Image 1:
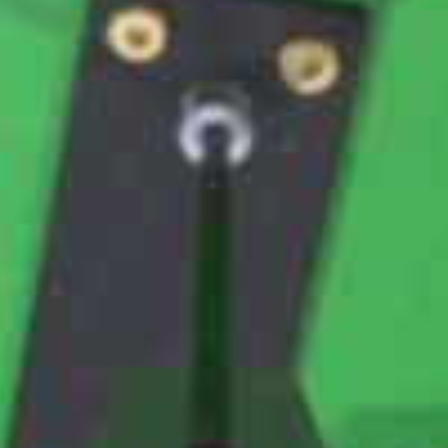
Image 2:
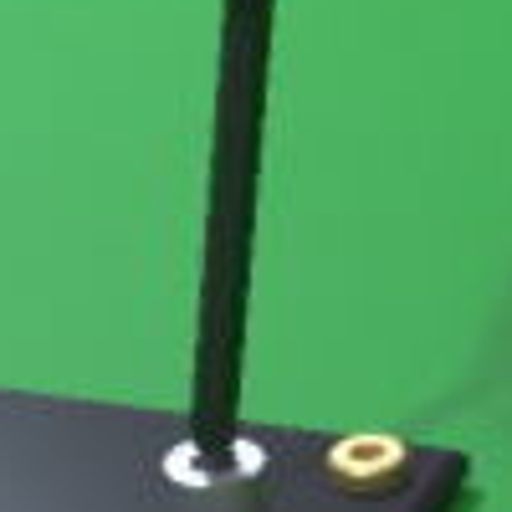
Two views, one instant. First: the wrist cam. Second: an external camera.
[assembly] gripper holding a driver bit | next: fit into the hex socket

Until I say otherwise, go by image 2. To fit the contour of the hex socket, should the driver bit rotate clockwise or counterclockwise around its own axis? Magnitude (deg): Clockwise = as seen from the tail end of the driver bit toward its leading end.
Hard to tell from this view: somewhere between 26° clockwise and 6° counterclockwise. A closer look or another angle would help.

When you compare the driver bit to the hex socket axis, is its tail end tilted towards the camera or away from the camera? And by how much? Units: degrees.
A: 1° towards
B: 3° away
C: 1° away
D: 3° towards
D

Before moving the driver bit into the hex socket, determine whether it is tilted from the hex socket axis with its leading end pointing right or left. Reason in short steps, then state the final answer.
Leading end at [211, 445]
30 mm back along its center line: [245, 43]
If it were straight, that would be at [160, 33]
The difference has a component of 83.6 px right
At about 15.88 px/mm, that's 83.6 / 15.88 = 5.3 mm
Its tail end leans asin(5.3 / 30) = 10° that way, so its leading end points left
Answer: Left
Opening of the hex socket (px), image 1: [215, 137]
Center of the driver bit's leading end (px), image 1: [215, 145]
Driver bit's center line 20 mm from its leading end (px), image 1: [213, 249]
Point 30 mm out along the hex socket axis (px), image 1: [213, 363]
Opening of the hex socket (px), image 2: [214, 461]
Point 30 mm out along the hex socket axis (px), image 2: [162, 52]
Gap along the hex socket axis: 1.3 mm
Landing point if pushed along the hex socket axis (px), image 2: [213, 461]
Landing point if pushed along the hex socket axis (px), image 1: [215, 137]

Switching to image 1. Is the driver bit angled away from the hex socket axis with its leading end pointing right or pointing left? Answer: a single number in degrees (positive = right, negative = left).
0
